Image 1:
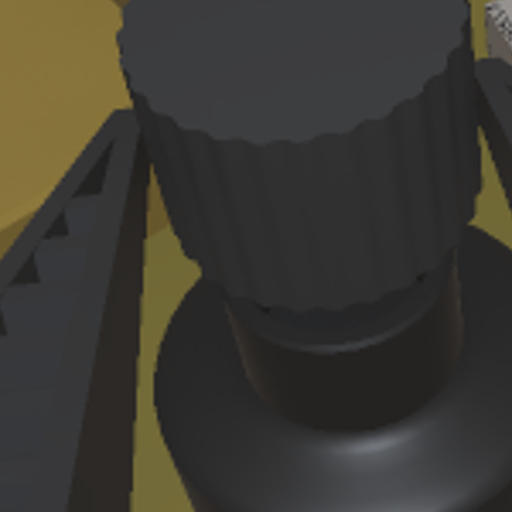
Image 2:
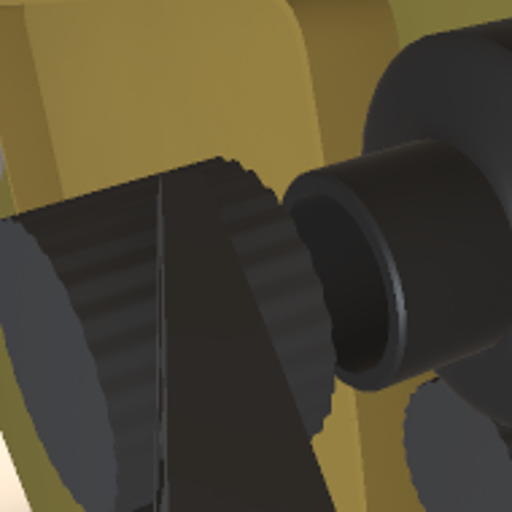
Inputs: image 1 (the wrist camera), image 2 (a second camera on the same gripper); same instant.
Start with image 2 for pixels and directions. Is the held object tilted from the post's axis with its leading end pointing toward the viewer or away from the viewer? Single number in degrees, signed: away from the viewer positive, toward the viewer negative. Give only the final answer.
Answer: 1
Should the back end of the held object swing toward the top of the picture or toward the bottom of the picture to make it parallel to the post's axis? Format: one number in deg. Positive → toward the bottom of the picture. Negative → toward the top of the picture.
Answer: 0
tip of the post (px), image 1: x=334, y=250
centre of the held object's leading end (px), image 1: x=324, y=182
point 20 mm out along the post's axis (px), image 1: x=307, y=120
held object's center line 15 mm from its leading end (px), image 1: x=303, y=78
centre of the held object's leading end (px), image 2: x=252, y=302
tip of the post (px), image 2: x=333, y=284
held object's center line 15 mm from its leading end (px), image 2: x=126, y=344
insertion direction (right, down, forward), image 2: [0.93, -0.31, 0.22]
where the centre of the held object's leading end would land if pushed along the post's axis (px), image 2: x=330, y=276
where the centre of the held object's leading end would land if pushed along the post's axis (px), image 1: x=336, y=244
